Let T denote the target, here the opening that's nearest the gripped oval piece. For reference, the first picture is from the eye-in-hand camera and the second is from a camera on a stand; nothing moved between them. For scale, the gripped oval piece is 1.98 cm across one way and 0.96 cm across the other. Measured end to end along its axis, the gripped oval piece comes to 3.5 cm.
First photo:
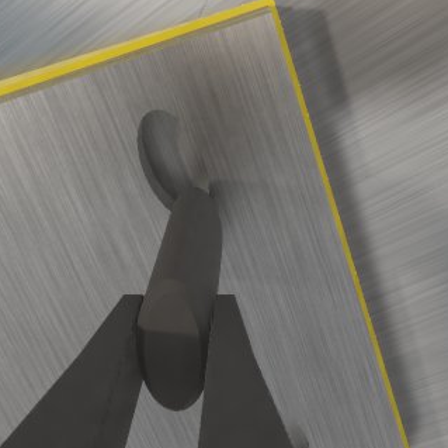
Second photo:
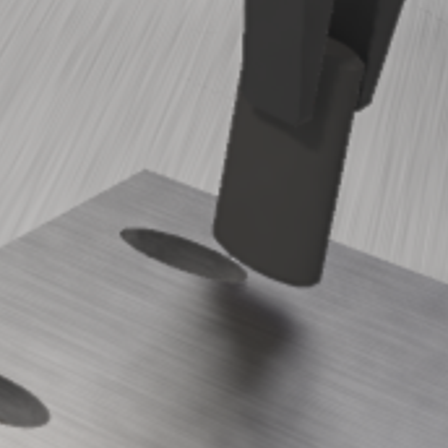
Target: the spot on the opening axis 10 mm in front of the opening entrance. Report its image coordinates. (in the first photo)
[167, 185]
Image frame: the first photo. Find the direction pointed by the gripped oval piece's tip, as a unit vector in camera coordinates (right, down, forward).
[0.00, -0.33, 0.94]
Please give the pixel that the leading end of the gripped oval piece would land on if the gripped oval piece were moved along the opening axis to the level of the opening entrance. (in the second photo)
[258, 285]
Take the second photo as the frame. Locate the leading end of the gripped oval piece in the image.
[263, 261]
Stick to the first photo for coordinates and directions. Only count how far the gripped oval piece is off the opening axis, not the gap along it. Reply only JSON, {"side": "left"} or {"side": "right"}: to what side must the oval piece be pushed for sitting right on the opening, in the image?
{"side": "left"}
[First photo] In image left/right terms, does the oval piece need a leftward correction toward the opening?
Yes
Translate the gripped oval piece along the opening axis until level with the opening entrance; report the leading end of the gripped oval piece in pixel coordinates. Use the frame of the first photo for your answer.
[197, 227]
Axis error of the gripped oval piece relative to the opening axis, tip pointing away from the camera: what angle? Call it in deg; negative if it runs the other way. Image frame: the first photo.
0
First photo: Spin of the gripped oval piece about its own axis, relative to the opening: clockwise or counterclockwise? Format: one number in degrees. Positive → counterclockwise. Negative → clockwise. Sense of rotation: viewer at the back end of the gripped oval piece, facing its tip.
-18
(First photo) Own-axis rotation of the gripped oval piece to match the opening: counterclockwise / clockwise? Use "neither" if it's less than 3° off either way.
Counterclockwise
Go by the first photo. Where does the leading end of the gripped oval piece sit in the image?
[196, 236]
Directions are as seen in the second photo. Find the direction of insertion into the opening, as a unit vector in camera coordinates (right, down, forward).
[-0.14, 0.94, 0.31]
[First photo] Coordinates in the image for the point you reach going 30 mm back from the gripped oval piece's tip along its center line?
[177, 331]
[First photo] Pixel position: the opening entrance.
[173, 165]
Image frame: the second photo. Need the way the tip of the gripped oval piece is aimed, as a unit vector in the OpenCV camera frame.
[-0.11, 0.94, 0.31]
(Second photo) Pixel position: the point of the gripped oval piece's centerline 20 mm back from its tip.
[287, 135]
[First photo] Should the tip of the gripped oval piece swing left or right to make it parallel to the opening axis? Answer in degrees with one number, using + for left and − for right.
2
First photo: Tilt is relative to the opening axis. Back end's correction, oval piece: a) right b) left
a
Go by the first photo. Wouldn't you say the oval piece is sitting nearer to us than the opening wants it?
No
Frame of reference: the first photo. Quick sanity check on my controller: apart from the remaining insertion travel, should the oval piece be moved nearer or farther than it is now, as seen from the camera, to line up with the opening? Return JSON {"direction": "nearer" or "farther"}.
{"direction": "nearer"}
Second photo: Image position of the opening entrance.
[183, 254]
